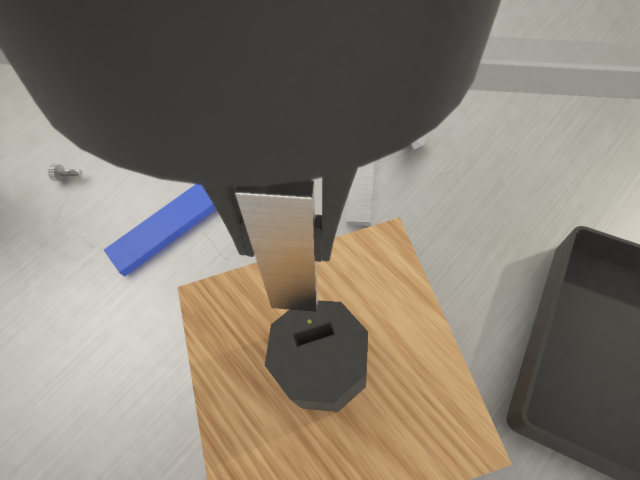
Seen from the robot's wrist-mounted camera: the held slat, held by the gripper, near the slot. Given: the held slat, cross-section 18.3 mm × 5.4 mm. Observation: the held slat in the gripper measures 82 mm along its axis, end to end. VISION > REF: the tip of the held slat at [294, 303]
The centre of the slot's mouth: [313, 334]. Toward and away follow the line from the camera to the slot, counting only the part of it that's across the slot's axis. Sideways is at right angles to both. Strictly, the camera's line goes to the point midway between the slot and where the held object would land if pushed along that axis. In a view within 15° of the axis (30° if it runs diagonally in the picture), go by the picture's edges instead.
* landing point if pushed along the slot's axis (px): [305, 327]
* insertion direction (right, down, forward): [0.09, 0.45, 0.89]
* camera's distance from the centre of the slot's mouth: 21.0 cm
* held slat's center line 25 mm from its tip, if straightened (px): [284, 281]
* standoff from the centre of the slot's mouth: 35.5 mm
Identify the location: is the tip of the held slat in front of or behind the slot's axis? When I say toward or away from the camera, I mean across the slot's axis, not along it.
behind
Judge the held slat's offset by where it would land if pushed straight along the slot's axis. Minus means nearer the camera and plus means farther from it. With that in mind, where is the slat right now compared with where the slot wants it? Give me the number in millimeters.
+4.8 mm
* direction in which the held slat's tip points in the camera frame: [0.01, 0.47, 0.88]
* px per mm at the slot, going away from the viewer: 2.1
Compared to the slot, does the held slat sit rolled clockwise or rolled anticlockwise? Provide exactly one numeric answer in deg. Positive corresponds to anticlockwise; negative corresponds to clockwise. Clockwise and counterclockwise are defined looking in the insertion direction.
-21
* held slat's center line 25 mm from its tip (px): [290, 279]
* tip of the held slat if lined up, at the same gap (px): [303, 311]
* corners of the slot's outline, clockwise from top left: [292, 334], [330, 322], [334, 334], [296, 346]
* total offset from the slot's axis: 5.2 mm
